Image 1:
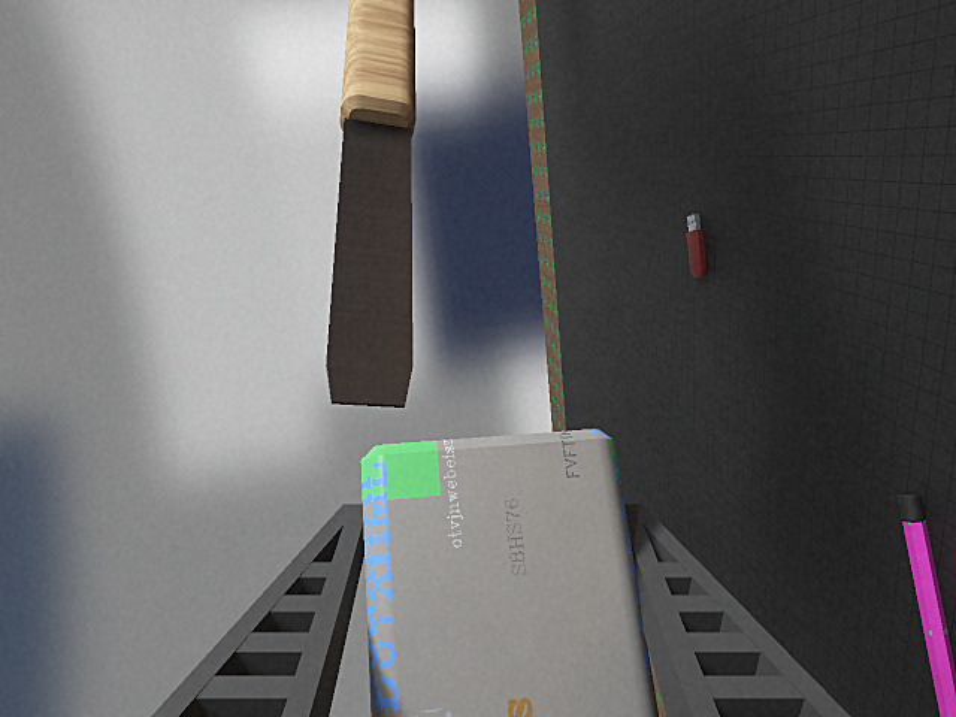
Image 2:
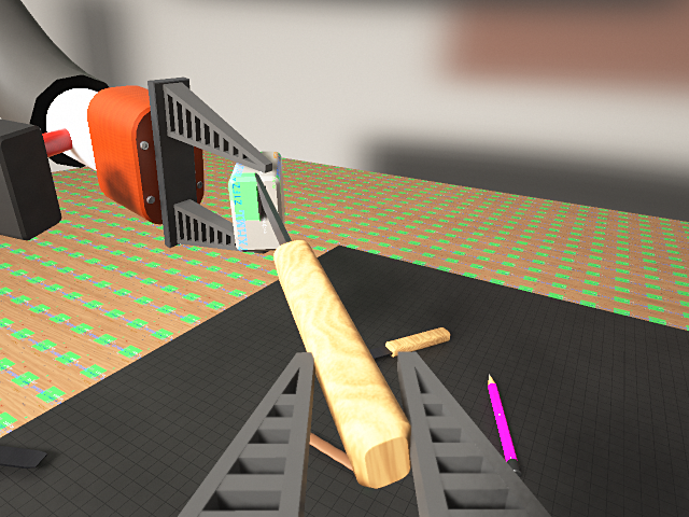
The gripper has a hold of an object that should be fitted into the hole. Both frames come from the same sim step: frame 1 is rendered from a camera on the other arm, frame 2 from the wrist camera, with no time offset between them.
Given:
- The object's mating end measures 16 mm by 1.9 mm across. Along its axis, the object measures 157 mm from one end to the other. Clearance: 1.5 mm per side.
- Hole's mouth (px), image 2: [262, 203]
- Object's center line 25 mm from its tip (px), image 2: [267, 206]
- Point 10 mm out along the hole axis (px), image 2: [261, 210]
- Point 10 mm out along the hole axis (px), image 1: [438, 401]
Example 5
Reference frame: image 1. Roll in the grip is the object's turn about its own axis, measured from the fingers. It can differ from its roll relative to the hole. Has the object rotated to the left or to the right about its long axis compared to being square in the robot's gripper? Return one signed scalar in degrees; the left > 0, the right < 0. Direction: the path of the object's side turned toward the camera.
-7.8
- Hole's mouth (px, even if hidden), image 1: [443, 455]
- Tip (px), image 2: [258, 185]
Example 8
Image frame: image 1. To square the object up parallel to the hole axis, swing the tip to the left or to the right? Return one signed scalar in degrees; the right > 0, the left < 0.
3.2
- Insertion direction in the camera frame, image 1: [0.09, 0.95, -0.31]
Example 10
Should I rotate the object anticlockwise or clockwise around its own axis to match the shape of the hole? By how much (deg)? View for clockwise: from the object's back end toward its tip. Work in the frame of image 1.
8.6° clockwise
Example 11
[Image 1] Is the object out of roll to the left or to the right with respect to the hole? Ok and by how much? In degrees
8.6° right
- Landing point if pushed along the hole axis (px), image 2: [259, 179]
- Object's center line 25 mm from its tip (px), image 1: [372, 293]
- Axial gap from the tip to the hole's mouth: 10.1 mm
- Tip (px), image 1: [368, 404]
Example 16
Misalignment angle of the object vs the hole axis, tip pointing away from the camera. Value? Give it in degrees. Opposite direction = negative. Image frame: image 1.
-12.5
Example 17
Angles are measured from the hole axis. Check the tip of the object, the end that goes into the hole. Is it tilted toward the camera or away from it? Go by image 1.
Toward the camera
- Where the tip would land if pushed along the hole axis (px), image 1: [370, 460]
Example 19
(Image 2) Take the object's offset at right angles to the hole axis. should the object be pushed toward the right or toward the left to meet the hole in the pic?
toward the right
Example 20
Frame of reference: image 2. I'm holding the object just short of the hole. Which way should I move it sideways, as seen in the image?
Right.
